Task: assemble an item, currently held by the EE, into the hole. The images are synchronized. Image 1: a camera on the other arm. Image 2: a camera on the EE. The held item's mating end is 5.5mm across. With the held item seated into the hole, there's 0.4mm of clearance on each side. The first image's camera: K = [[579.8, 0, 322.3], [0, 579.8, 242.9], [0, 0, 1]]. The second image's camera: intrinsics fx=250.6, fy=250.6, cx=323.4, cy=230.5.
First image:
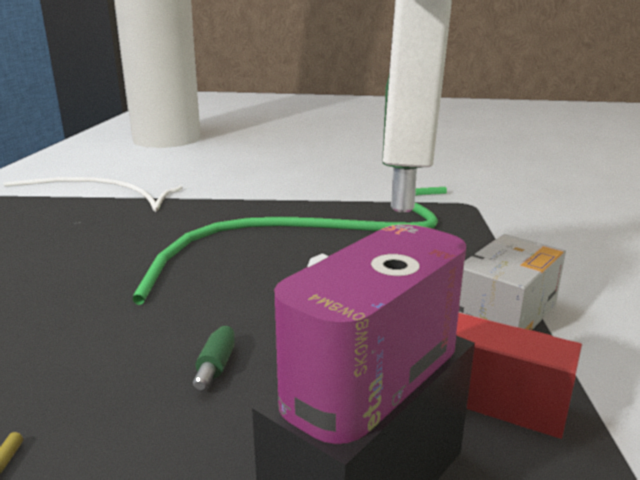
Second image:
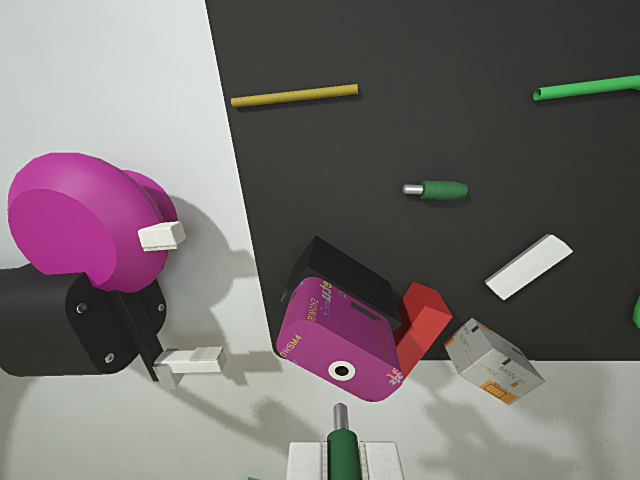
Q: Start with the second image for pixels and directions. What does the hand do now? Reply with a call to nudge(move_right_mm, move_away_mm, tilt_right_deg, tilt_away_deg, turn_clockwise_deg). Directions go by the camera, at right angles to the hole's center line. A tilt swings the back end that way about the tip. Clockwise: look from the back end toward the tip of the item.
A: nudge(0.6, -0.9, -4, 0, 0)

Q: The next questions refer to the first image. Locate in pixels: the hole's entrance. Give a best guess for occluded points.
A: (395, 264)

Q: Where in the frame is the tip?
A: (402, 209)

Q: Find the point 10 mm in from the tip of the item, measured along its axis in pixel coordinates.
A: (404, 167)

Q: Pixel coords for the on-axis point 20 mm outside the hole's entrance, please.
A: (399, 187)

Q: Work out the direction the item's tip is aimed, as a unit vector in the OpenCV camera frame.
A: [-0.01, 0.94, 0.34]

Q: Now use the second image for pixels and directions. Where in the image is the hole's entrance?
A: (341, 370)

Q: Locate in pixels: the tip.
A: (340, 406)

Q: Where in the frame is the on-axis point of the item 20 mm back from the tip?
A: (344, 471)

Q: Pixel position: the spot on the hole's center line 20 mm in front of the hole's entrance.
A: (341, 419)

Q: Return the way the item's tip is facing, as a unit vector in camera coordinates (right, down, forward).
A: [0.00, -0.37, 0.93]

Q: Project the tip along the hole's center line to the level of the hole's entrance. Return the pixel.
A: (340, 372)

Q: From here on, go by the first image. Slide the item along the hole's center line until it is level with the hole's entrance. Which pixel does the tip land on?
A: (399, 265)
